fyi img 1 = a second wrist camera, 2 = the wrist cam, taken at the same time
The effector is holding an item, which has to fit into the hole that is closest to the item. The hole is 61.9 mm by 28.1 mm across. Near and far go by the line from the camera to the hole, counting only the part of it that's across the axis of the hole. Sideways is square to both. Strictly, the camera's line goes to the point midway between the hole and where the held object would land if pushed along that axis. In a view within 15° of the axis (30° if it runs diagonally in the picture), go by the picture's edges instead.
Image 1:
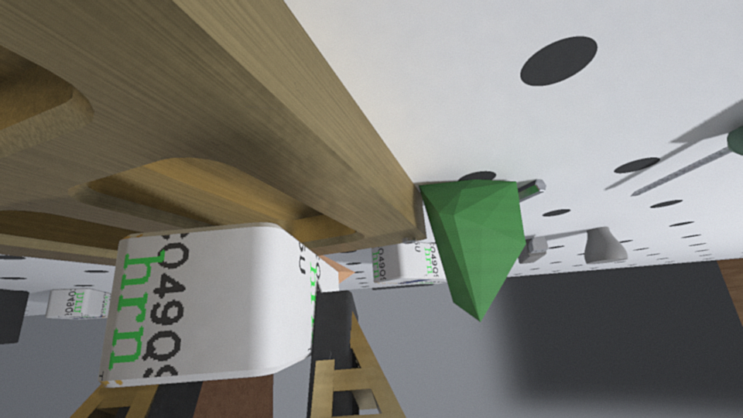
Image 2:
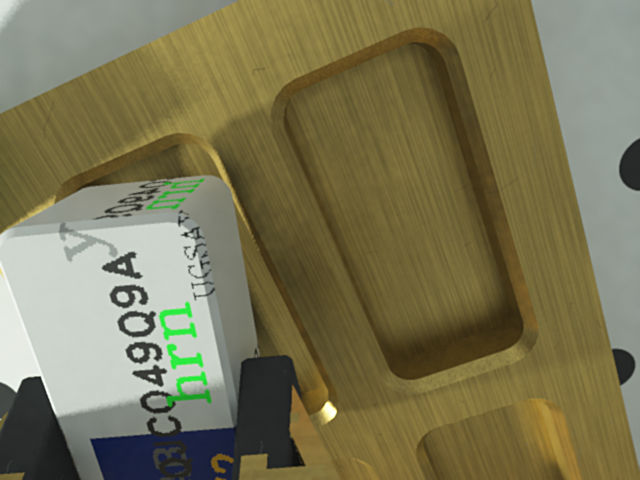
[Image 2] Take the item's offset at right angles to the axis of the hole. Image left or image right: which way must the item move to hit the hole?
Image right
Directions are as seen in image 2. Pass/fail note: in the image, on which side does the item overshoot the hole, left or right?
Left
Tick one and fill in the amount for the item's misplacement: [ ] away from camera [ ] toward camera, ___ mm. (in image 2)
Away from camera, 1.3 mm
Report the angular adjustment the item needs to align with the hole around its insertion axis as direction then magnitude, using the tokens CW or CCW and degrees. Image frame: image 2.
CCW 17
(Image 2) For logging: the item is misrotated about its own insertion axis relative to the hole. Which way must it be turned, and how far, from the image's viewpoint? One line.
counterclockwise 17 degrees
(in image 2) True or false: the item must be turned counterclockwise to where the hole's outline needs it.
True
